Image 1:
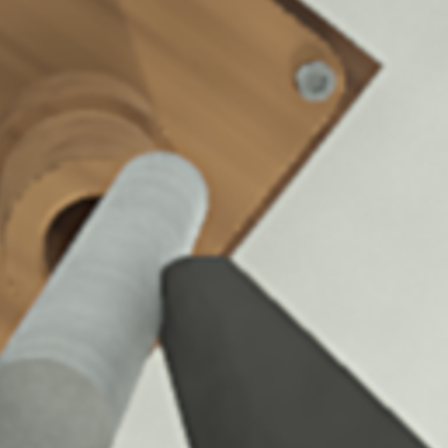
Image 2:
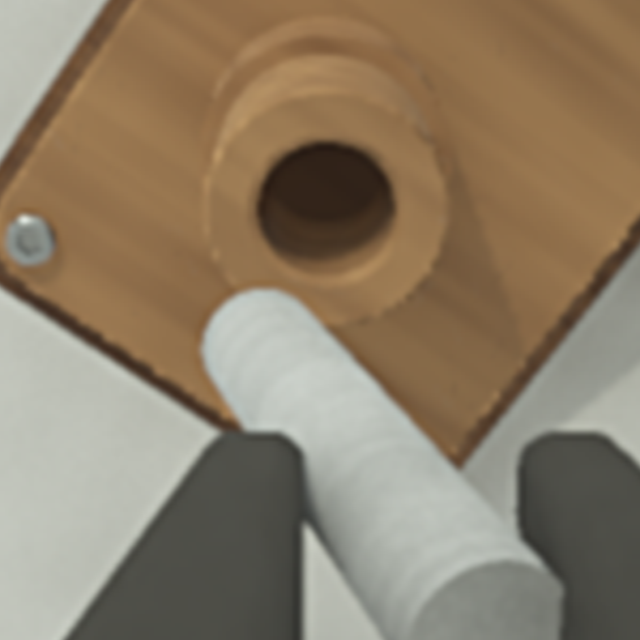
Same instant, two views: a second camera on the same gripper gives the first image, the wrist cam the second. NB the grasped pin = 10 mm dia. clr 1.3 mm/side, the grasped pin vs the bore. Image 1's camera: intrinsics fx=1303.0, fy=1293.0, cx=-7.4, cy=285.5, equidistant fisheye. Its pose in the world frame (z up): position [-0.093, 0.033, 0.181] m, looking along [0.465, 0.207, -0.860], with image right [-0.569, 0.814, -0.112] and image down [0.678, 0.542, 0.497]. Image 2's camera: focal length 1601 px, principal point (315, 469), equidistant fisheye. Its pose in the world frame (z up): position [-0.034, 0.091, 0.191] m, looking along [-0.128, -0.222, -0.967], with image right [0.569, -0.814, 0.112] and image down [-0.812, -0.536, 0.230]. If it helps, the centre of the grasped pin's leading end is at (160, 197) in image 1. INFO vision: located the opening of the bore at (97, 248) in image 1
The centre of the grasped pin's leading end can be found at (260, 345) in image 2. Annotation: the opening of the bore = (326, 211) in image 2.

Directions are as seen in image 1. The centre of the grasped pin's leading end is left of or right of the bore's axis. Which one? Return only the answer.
Right

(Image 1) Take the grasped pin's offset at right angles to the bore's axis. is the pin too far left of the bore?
no

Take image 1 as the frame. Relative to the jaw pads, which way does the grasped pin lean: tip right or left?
Right

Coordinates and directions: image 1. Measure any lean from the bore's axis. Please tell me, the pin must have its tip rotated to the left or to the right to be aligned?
To the left.

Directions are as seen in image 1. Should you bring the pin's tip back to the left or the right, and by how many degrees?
The left, 15°

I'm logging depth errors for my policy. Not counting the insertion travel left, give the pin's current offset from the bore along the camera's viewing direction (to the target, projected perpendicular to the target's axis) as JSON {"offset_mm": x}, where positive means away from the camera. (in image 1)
{"offset_mm": -7}

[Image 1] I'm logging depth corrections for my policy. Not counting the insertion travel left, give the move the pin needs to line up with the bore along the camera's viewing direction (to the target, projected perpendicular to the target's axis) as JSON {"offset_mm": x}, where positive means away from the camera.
{"offset_mm": 7}
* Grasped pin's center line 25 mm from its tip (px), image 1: (119, 277)
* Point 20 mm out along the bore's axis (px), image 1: (112, 313)
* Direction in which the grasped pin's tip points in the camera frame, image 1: [0.26, -0.35, 0.90]
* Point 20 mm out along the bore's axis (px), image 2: (328, 270)
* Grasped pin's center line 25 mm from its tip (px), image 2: (342, 450)
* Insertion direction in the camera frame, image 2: [0.00, -0.38, 0.92]
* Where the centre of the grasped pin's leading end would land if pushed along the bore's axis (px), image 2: (264, 310)
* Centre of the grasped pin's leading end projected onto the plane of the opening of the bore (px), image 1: (149, 171)
